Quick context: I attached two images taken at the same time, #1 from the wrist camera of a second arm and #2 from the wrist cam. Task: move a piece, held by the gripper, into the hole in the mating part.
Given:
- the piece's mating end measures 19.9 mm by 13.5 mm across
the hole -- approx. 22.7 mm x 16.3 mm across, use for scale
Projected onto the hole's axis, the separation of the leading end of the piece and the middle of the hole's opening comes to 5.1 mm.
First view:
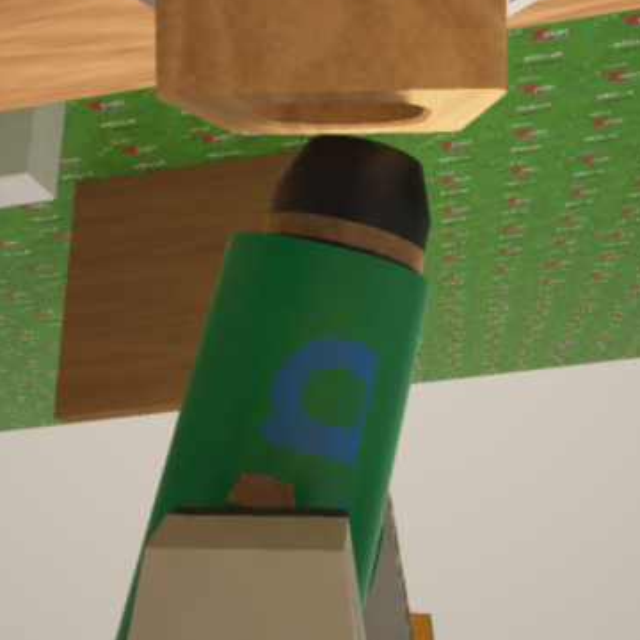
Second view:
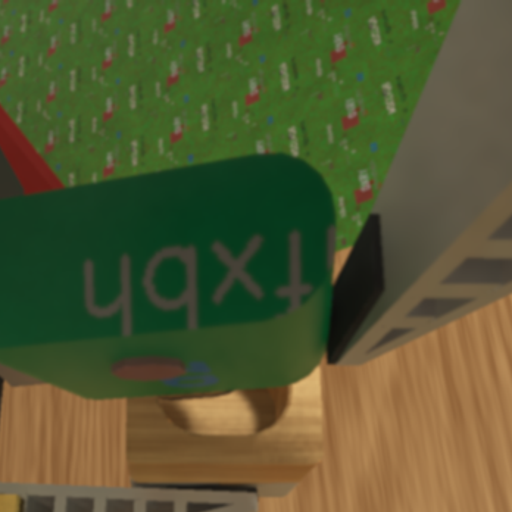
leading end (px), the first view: (364, 167)
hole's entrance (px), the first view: (339, 117)
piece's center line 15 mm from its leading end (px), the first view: (325, 330)
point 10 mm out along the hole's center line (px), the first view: (340, 220)
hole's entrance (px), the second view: (223, 388)
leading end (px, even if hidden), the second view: (199, 361)
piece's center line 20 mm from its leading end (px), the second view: (170, 328)
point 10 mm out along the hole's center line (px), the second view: (231, 361)
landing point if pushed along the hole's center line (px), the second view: (197, 374)
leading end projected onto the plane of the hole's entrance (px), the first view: (363, 111)
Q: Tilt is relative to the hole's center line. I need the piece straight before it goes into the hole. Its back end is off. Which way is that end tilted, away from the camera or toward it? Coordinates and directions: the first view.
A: Toward the camera.
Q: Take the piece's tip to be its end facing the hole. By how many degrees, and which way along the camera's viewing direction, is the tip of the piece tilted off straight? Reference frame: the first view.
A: 15.2° away from the camera
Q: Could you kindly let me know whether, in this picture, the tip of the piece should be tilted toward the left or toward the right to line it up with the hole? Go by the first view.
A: The tip should be tilted toward the left.
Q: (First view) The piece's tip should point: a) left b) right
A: a
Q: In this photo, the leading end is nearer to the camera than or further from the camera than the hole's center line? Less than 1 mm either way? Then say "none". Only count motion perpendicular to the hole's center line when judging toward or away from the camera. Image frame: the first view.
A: nearer
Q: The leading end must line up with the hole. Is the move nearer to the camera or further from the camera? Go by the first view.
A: further
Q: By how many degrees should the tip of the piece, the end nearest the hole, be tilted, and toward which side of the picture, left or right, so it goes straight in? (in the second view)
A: 11.9° to the left
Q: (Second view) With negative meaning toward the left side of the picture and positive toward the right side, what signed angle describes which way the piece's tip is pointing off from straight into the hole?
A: +11.9°
